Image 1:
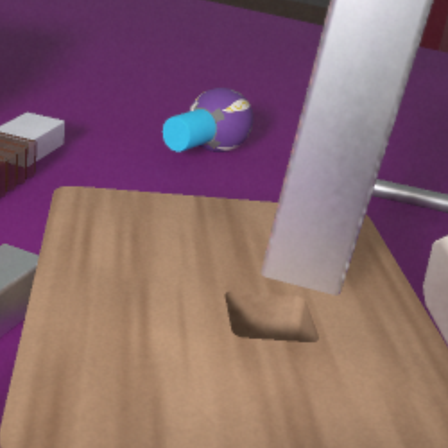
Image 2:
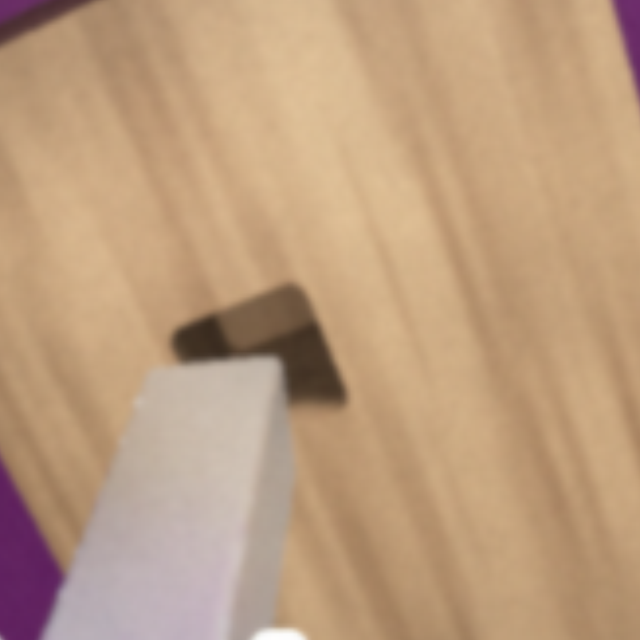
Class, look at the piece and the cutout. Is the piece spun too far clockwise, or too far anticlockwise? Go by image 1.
clockwise
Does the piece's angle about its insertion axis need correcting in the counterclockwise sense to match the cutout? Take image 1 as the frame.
Yes.
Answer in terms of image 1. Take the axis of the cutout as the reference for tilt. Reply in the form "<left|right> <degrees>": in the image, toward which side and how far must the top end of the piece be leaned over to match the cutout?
left 4
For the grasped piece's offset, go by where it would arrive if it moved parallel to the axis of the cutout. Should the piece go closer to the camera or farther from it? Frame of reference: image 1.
Closer
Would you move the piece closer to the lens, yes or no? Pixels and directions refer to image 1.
Yes
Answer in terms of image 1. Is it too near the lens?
No
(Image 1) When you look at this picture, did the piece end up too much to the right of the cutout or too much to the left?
right
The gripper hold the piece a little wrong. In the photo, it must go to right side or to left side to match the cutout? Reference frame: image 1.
Left side
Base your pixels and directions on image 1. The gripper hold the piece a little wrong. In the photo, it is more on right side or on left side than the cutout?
Right side
